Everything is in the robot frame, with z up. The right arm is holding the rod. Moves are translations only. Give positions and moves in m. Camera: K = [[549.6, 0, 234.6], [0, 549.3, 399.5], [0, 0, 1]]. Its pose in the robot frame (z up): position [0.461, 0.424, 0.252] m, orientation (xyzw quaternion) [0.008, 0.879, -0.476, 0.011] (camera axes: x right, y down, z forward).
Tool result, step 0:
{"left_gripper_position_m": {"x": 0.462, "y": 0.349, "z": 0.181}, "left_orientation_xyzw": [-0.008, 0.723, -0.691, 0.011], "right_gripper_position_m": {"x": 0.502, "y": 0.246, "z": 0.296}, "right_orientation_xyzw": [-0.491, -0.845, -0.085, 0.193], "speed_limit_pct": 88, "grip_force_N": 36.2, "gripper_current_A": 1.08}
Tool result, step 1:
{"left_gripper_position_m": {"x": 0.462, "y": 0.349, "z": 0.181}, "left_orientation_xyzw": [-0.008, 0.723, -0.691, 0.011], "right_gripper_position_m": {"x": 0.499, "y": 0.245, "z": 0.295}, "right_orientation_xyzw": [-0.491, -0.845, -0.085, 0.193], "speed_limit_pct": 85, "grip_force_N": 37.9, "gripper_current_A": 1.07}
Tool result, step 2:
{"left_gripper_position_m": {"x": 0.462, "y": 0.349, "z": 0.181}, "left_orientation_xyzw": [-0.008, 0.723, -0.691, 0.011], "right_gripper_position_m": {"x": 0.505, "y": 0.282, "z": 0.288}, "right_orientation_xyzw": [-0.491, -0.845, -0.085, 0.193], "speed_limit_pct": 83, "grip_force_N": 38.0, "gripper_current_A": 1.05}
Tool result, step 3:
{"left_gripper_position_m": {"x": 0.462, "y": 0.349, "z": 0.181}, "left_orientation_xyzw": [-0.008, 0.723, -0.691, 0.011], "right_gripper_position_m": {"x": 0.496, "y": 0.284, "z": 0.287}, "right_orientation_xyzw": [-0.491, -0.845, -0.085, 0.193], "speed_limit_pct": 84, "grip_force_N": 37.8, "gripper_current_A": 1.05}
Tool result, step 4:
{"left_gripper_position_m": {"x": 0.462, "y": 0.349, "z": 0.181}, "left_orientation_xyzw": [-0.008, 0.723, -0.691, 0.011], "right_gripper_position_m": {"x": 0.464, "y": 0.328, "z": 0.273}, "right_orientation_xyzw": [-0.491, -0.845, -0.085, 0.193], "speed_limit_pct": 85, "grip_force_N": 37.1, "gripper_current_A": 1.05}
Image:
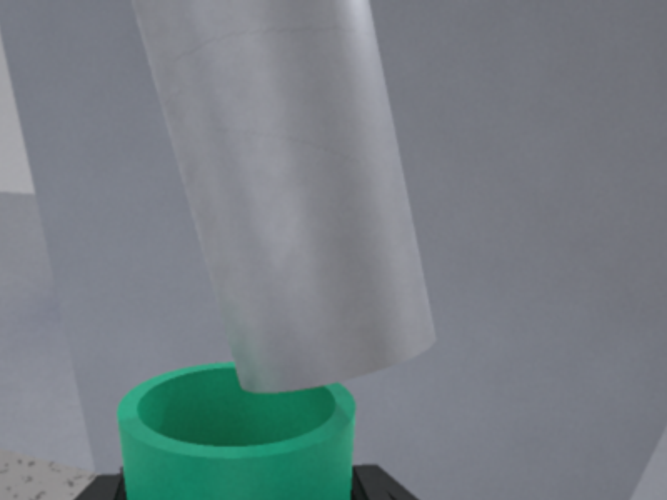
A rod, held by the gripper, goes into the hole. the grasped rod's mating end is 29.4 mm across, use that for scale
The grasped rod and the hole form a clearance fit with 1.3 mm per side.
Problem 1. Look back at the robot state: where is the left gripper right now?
{"x": 0.462, "y": 0.349, "z": 0.181}
